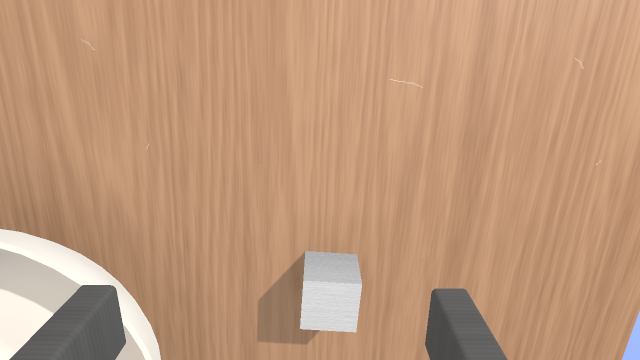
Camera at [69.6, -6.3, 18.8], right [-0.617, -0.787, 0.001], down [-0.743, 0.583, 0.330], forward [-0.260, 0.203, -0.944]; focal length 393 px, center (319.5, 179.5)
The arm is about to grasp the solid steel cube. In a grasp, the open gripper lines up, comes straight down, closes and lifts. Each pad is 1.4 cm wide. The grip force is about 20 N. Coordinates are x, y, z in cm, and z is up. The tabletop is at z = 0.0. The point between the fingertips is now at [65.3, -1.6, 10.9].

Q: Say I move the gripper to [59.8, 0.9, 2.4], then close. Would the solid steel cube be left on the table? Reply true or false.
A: false

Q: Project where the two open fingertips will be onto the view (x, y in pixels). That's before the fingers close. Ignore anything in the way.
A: [251, 300] and [400, 302]

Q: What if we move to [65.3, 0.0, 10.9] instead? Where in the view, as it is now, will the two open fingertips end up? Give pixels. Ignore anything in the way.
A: [77, 348] and [373, 350]

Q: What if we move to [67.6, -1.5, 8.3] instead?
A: [104, 207] and [358, 210]

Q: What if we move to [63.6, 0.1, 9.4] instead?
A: [148, 348] and [397, 350]
